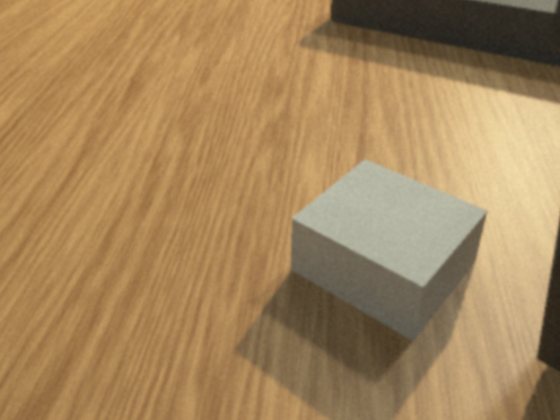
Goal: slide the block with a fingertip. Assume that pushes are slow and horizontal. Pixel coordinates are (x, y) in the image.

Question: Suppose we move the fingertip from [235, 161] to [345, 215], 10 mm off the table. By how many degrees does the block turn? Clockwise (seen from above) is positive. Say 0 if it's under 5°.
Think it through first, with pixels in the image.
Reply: In the image, it goes mostly right.
The center of mass is at [386, 240]. Projected to the push's height, it's at [387, 235].
The push's line passes through the center of mass.
Pushing right, through the center of mass, slides it with almost no turn.
Answer: 0
